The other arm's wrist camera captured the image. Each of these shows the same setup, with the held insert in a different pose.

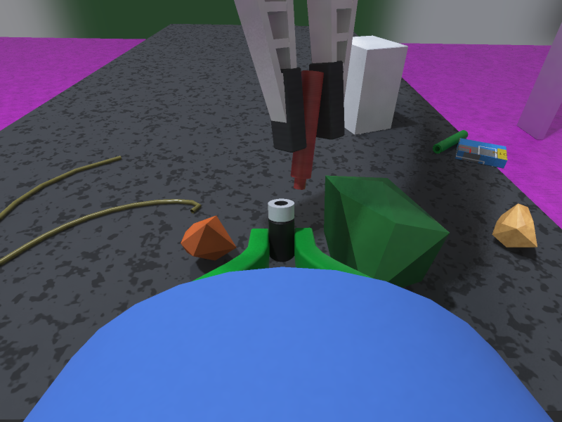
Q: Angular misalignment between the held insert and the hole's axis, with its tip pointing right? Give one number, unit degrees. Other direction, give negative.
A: -6
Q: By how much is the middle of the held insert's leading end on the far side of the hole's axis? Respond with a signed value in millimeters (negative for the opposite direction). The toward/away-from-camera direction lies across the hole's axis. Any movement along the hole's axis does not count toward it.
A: 6.5
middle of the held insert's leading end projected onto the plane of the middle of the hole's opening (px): (299,197)

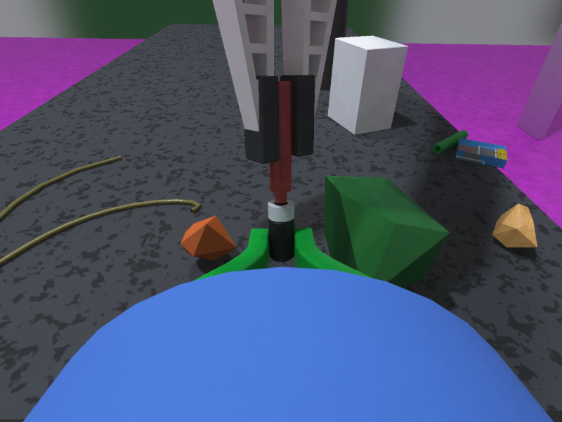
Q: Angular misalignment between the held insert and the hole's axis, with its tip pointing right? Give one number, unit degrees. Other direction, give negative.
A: 0
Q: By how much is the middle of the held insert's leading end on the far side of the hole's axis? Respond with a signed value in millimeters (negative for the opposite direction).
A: 0.0
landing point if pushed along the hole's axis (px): (281,203)

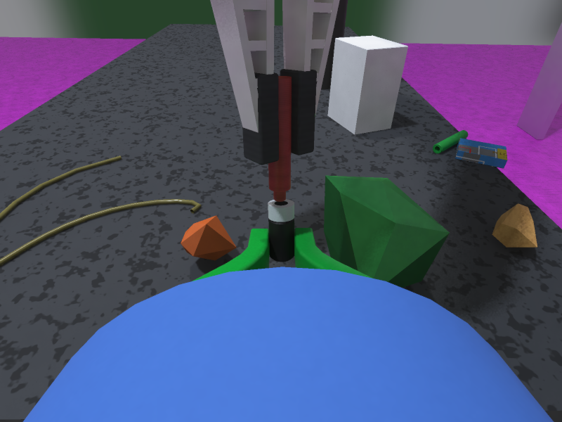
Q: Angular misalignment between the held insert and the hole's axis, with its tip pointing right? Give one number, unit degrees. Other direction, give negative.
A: -1
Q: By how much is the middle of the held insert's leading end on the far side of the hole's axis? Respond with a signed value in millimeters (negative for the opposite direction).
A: -1.6
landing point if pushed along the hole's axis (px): (280,204)

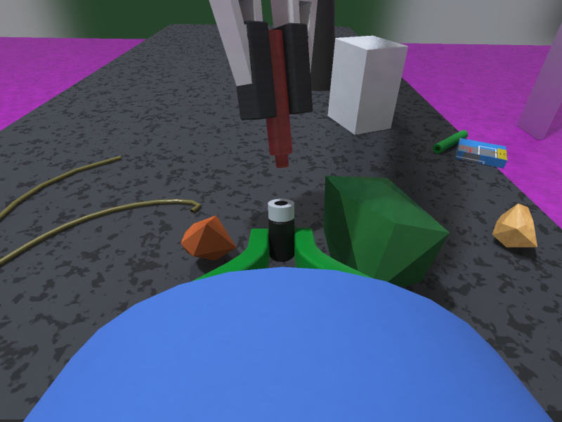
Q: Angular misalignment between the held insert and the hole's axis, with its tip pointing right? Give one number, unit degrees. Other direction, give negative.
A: 5
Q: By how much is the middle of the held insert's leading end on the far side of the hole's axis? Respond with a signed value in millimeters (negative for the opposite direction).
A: -4.8
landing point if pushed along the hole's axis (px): (283,207)
